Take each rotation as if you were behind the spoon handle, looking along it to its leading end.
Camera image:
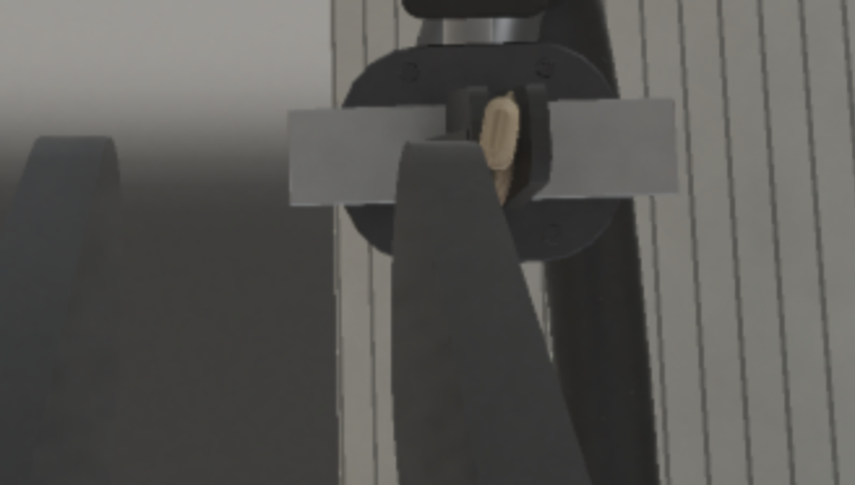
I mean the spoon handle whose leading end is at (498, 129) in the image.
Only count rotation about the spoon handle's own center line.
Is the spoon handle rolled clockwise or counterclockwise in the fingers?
Counterclockwise
